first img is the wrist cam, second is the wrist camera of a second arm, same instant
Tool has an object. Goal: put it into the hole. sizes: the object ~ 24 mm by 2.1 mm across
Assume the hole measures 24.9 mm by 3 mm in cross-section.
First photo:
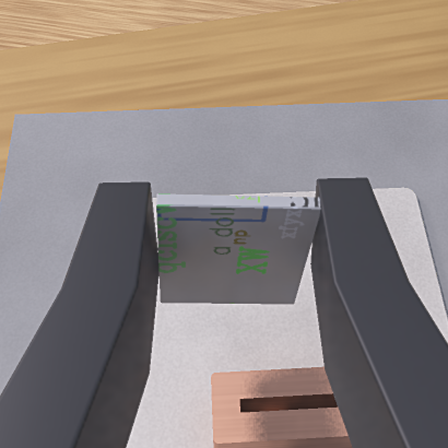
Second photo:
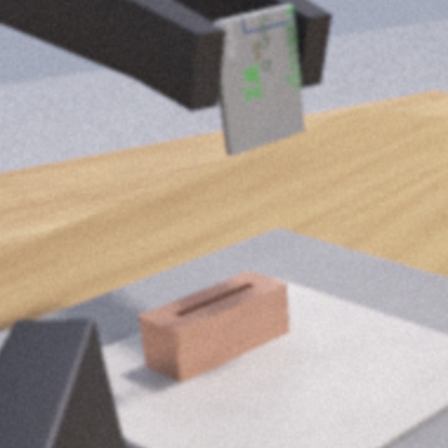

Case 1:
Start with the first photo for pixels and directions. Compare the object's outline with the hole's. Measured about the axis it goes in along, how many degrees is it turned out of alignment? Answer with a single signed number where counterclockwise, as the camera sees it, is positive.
-2.4 degrees

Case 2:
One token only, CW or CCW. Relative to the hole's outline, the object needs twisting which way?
CCW

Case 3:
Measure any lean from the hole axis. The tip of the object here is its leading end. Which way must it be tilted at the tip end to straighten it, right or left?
right

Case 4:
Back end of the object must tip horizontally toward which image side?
Left

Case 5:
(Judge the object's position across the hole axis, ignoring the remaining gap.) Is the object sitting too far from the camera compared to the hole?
Yes

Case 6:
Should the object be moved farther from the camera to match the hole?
No
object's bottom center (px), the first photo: (227, 298)
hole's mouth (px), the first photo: (297, 402)
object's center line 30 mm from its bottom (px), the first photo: (238, 208)
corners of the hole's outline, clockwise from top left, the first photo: (239, 398), (352, 392), (354, 406), (240, 412)
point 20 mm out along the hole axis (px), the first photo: (305, 368)
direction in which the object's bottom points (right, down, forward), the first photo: [-0.06, 0.62, 0.78]
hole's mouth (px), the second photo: (215, 299)
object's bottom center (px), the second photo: (266, 143)
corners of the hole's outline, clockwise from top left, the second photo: (172, 314), (248, 282), (255, 285), (180, 317)
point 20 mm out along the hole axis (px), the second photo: (208, 225)
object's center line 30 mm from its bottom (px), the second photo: (253, 22)
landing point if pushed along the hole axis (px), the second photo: (277, 287)
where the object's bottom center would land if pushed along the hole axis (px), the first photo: (226, 375)
